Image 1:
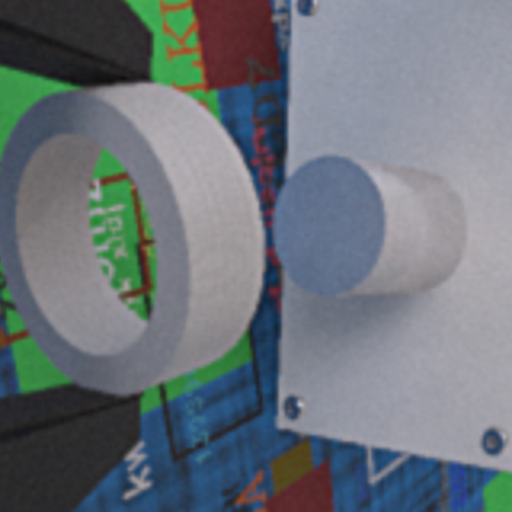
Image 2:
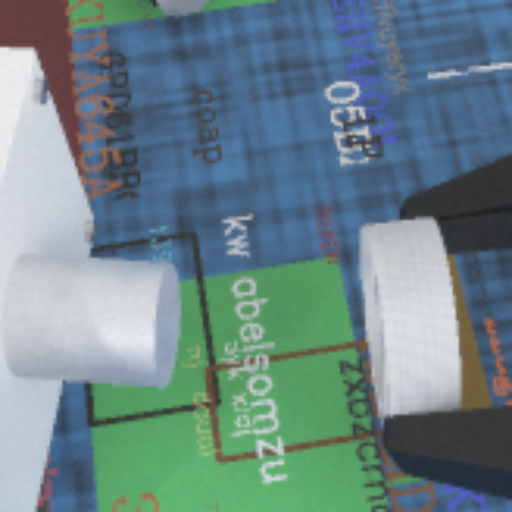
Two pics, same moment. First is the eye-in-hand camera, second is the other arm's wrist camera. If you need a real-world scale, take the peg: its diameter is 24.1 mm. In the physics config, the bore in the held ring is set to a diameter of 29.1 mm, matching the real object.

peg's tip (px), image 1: [326, 225]
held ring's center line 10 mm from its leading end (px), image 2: [424, 323]
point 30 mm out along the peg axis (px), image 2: [321, 335]
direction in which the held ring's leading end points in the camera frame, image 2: [-0.99, 0.12, -0.06]

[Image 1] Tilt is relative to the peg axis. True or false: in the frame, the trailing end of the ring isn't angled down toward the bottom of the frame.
False

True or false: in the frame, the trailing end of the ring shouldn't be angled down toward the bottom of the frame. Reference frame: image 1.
True

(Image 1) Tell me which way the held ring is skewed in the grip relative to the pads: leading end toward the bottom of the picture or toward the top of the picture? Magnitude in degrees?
up, 12°
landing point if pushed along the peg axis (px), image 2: [169, 316]

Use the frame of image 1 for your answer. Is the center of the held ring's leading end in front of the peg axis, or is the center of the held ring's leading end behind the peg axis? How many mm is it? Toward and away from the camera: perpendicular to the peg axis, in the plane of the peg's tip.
in front, 0.4 mm

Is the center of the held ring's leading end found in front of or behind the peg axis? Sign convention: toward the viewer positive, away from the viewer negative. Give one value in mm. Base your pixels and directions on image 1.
0.4
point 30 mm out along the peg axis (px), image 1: [203, 217]
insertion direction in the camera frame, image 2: [-1.00, -0.07, 0.05]

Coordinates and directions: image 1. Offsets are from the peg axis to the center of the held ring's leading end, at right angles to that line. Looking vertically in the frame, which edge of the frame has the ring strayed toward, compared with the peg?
The bottom edge

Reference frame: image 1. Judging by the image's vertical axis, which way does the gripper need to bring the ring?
Up
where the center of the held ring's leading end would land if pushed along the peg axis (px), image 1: [328, 236]
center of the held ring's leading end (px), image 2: [373, 329]
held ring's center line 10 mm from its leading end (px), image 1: [99, 241]
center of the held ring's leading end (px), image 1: [155, 228]
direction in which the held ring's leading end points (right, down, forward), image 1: [0.68, -0.20, 0.71]
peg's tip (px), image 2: [168, 325]
